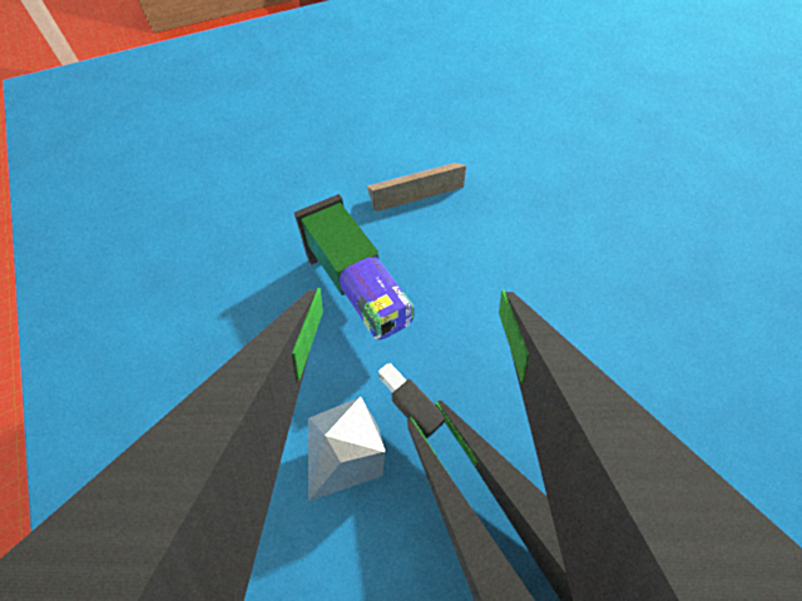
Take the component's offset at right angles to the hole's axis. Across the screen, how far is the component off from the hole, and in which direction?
15.8 mm to the left

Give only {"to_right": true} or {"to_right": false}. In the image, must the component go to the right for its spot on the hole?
{"to_right": true}

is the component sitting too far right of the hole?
no

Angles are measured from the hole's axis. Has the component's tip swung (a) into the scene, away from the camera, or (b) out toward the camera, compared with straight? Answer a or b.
b

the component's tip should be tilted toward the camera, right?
no

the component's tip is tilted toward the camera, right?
yes

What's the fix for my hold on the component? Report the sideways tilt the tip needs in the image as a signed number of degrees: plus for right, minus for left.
9°

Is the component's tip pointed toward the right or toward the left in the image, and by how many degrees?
Toward the left, 9°

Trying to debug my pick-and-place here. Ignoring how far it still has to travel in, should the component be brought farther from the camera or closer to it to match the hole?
Closer
